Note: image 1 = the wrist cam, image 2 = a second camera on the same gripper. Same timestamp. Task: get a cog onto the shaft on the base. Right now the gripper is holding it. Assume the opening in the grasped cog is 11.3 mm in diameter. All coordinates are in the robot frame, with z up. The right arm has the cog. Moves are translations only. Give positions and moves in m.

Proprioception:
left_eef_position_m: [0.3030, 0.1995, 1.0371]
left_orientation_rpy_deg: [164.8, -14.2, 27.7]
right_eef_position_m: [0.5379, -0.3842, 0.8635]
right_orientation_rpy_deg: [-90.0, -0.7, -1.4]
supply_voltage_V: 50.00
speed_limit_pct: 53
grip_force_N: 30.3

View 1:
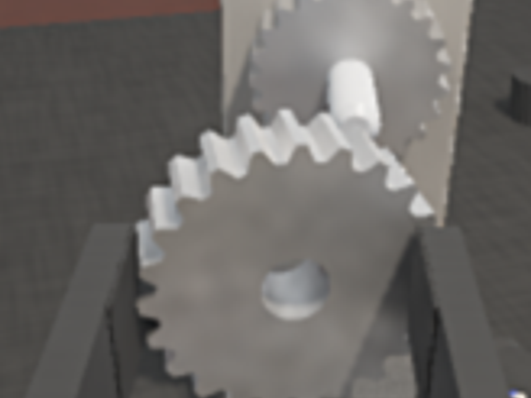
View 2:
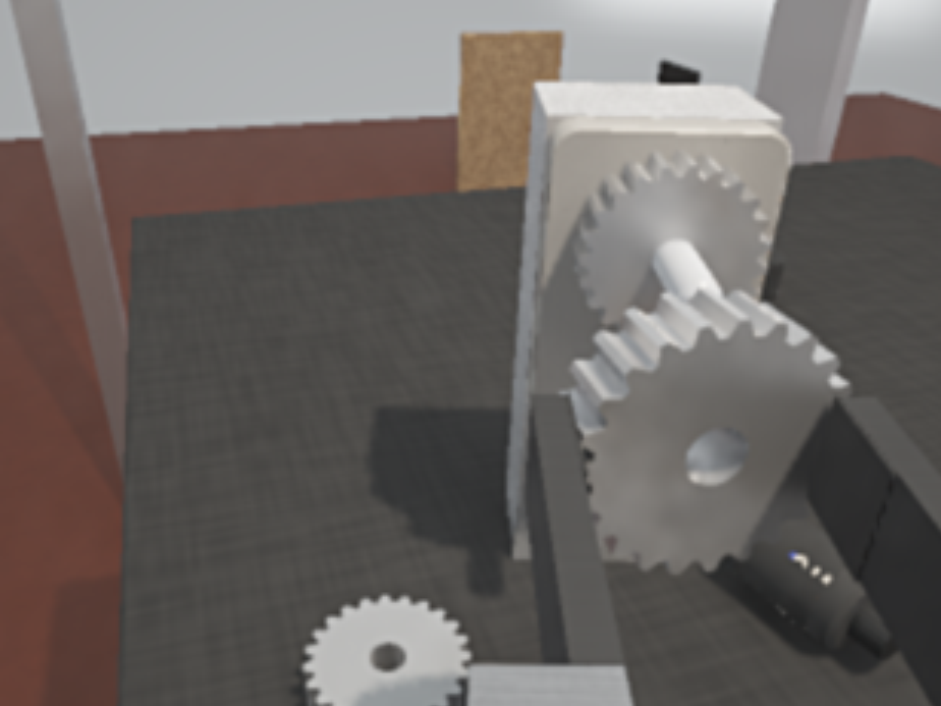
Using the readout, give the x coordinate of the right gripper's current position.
0.5379
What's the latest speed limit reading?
53%
